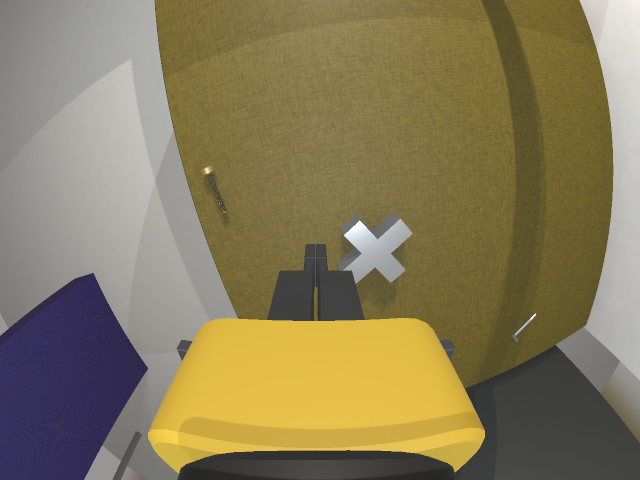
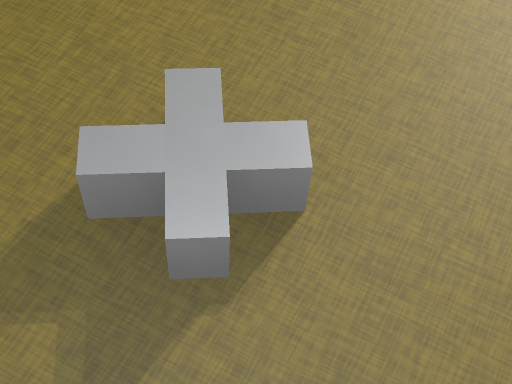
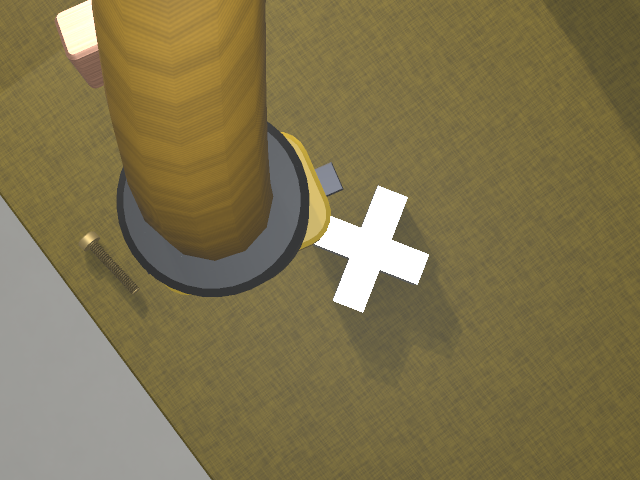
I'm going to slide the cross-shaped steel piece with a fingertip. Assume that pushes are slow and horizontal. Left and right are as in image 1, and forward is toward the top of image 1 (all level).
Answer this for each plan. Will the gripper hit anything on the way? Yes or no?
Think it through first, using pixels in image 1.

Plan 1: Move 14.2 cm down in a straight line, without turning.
Path of the gripper's tip: [315, 258] to [315, 210]
Height above the table: 13.3 cm to -0.9 cm
After 13.3 cm, a finger hits the table at [311, 220].
Answer: Yes
